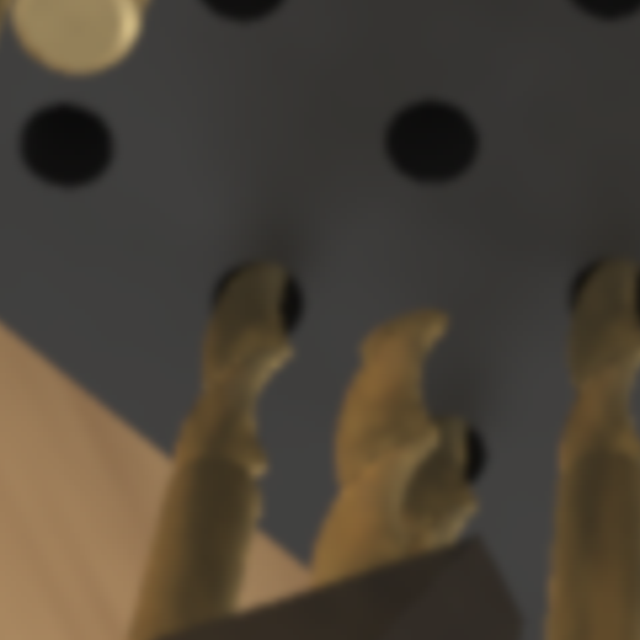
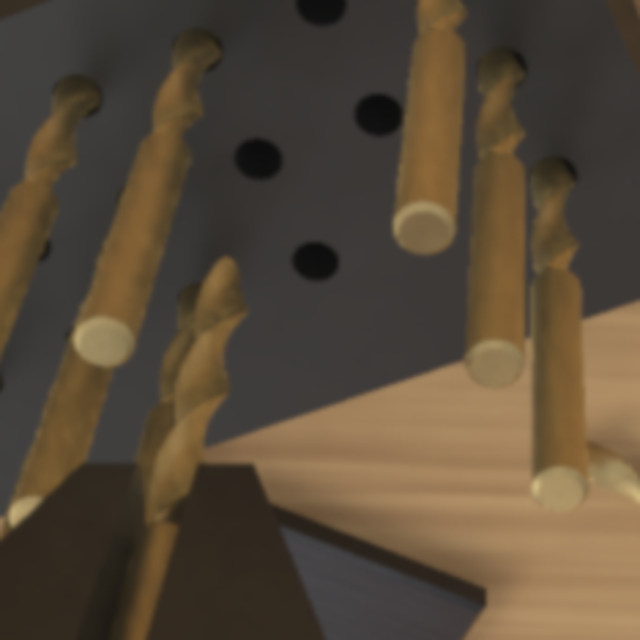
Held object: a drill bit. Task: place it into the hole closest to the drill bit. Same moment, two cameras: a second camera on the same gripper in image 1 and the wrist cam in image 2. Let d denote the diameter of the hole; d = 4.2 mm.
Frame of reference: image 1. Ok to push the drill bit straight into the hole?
Yes. It's lined up and straight, so guide it straight in.

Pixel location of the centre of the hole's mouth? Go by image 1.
(431, 142)

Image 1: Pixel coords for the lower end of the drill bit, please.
(404, 335)

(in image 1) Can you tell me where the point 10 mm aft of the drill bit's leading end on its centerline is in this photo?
(383, 466)

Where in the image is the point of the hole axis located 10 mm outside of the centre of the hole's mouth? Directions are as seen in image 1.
(415, 247)

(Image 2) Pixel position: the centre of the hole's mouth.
(258, 159)

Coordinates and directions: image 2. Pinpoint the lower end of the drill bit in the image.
(229, 277)

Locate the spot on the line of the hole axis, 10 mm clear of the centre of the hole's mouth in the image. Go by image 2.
(243, 224)

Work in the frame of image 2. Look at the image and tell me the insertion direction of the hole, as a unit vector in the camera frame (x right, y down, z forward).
[0.00, -0.48, 0.88]

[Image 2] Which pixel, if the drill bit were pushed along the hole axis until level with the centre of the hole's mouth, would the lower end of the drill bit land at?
(257, 160)

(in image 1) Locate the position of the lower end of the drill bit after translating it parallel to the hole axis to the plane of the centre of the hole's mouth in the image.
(434, 144)
